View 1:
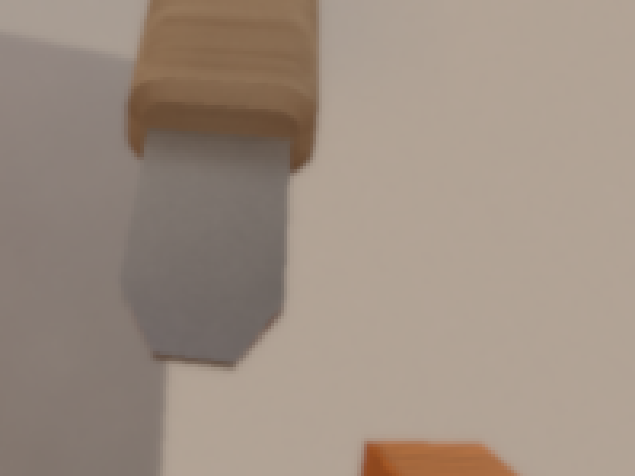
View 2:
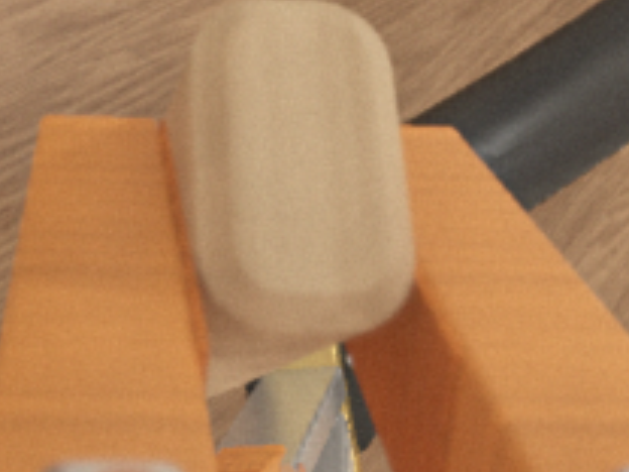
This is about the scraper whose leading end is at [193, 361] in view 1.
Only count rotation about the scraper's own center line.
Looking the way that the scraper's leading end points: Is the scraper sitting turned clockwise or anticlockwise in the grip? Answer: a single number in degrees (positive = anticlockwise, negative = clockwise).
1

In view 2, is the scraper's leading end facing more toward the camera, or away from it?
Away

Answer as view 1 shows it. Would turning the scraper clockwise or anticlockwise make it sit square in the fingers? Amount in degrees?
1 deg anticlockwise

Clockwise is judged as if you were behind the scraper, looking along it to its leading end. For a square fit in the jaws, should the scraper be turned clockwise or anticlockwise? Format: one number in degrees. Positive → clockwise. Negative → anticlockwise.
1

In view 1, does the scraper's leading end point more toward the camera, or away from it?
Toward
